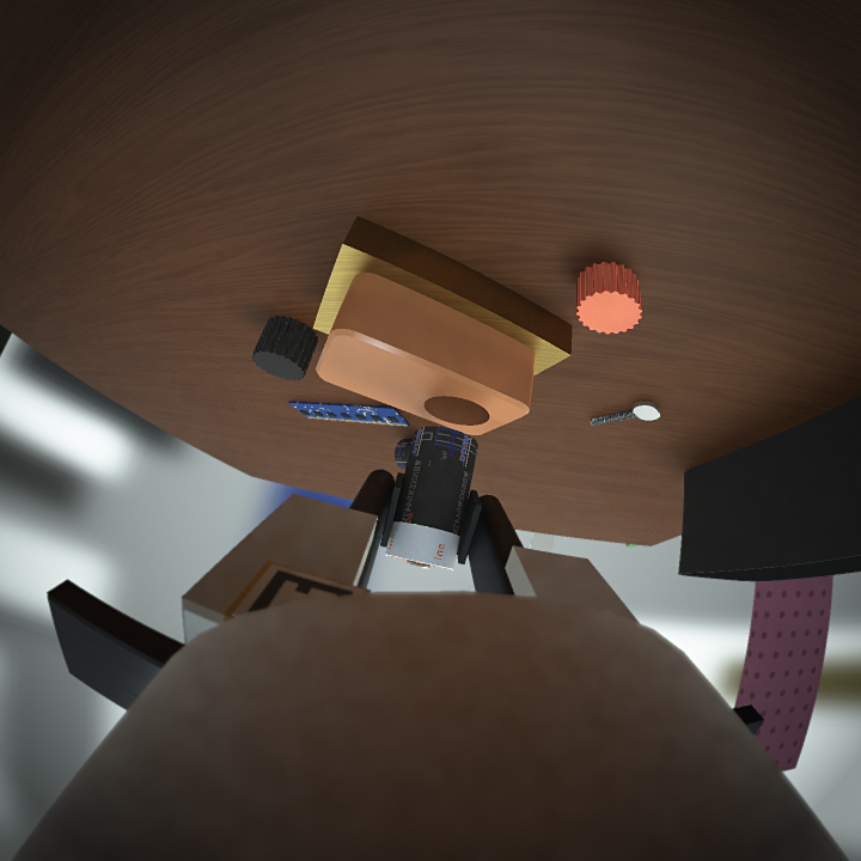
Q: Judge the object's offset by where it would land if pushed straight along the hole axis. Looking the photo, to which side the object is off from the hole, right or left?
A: Left
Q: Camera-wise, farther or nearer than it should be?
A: Farther
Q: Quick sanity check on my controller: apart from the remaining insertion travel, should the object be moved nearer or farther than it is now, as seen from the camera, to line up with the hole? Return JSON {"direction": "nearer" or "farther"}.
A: {"direction": "nearer"}
